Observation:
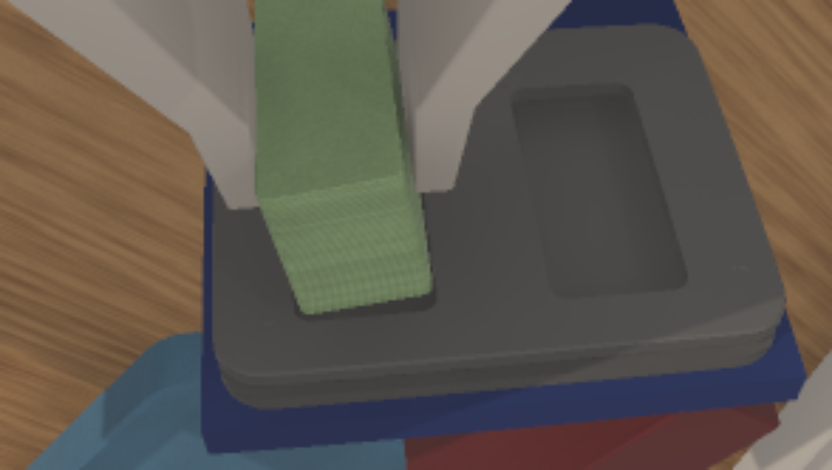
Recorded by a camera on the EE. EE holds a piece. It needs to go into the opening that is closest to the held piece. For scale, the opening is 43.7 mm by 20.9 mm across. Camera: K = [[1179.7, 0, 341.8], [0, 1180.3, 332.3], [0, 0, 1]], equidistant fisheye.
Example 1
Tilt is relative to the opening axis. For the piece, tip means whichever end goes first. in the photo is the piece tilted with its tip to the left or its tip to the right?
right
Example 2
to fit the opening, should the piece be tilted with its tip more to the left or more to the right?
left
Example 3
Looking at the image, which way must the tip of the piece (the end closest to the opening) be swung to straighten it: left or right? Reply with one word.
left
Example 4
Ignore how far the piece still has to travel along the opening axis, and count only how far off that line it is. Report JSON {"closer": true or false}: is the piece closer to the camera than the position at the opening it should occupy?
{"closer": true}
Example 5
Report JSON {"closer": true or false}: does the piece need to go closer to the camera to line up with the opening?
{"closer": false}
